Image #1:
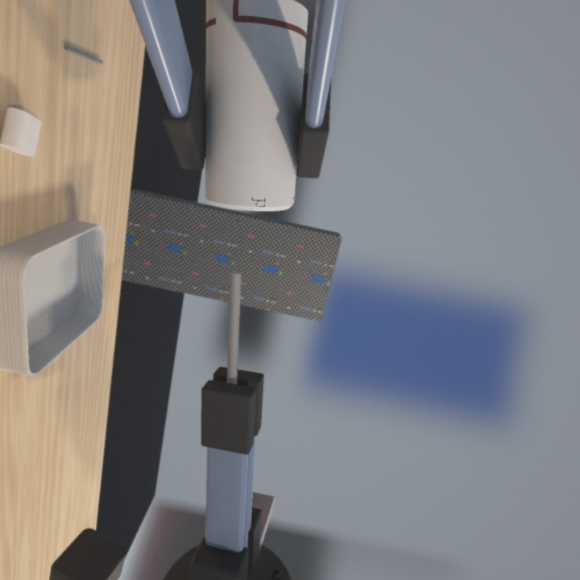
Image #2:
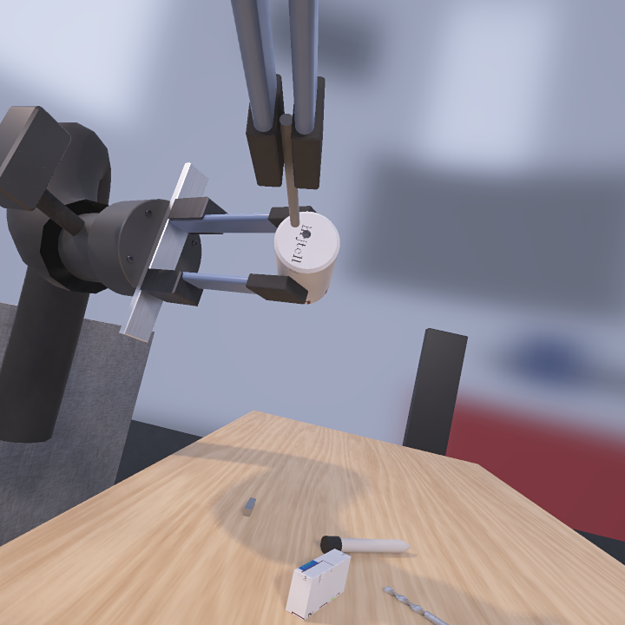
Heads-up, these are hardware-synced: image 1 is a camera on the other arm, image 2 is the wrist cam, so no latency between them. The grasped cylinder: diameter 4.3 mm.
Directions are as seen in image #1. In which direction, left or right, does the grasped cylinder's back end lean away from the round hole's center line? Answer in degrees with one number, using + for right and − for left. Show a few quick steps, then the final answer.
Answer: Tip at [235, 272]
30 mm back along its center line: [233, 342]
If it were straight, that would be at [233, 341]
The difference has a component of 0.2 px left
At about 2.42 px/mm, that's 0.2 / 2.42 = 0.1 mm
Its back end leans asin(0.1 / 30) = 0° that way
Answer: 0
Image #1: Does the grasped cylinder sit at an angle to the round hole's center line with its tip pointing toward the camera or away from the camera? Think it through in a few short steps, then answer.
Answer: Tip at [235, 272]
30 mm back along its center line: [233, 342]
If it were straight, that would be at [233, 341]
The difference has a component of 1.3 px toward the camera
At about 1.08 px/mm, that's 1.3 / 1.08 = 1.2 mm
Its back end leans asin(1.2 / 30) = 2° that way, so its tip points away from the camera
Answer: away
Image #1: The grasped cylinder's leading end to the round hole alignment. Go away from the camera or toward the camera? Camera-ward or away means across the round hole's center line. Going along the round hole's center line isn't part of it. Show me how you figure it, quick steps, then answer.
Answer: Image #1: tip at [235, 272], round hole at [258, 205]
Image #2: tip at [295, 223], round hole at [306, 234]
Let g be the gap along the axis, d the offset away from image #1's camera, and s the offset to the right in image #1
s ≈ -7.7 mm
In image #1 it looks 26.3 mm out along the axis: 0.99 g - 0.14 d = 26.3
In image #2 it looks -5.5 mm across the axis (right is positive): 0.96 d + 0.29 s = -5.5
Solving: g = 26.1 mm, d = -3.4 mm
Answer: away
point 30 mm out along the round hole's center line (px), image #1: [254, 280]
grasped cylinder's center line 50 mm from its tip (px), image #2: [289, 159]
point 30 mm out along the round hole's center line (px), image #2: [308, 207]
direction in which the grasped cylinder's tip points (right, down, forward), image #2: [0.00, 0.24, 0.97]
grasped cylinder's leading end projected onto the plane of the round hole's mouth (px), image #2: [294, 245]
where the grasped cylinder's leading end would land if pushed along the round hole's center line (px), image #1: [237, 205]
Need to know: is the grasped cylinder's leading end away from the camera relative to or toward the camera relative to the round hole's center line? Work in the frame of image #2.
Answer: toward
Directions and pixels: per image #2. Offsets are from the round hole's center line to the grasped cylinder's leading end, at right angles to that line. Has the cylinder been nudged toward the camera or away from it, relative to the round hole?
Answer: Toward it
